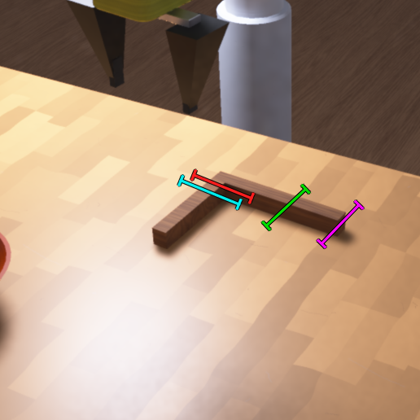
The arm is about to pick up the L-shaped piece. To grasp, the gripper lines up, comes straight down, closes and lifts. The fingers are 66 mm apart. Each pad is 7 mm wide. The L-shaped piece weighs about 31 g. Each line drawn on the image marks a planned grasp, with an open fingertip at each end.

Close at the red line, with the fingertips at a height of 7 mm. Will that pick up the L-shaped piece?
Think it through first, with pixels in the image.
Open fingertips: (193, 175) and (251, 198)
Way in: a finger hits the L-shaped piece at (249, 191).
Answer: No.
